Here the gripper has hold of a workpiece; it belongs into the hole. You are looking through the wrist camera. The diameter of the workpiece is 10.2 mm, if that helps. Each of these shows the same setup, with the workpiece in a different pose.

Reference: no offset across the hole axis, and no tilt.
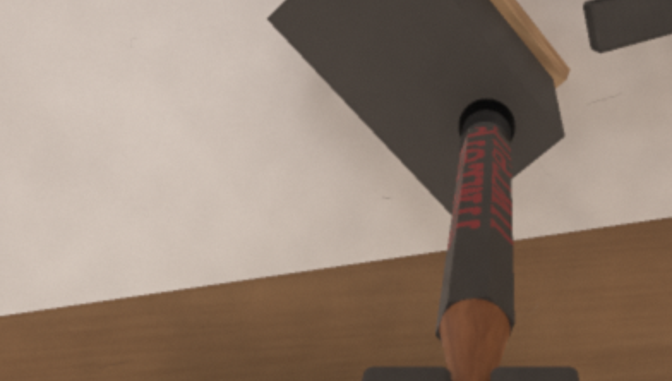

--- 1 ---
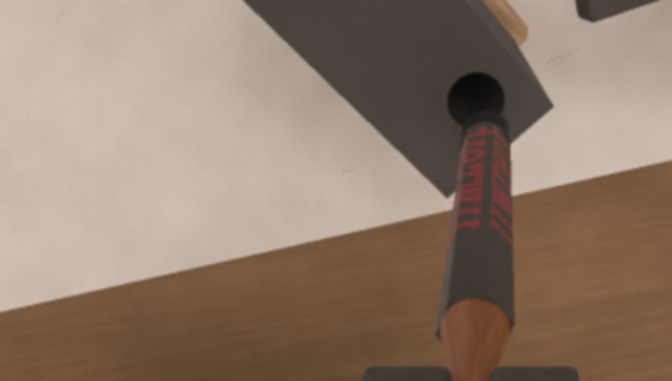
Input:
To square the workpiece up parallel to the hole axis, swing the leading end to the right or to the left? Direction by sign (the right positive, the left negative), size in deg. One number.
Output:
-7
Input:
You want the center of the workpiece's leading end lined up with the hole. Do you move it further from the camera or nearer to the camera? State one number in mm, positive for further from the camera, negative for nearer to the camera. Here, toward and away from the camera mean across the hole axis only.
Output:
-6
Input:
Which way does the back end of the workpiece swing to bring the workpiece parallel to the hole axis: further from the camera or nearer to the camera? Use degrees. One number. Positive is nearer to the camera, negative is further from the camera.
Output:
-8
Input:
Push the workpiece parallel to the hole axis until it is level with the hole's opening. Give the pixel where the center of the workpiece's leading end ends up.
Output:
(483,125)
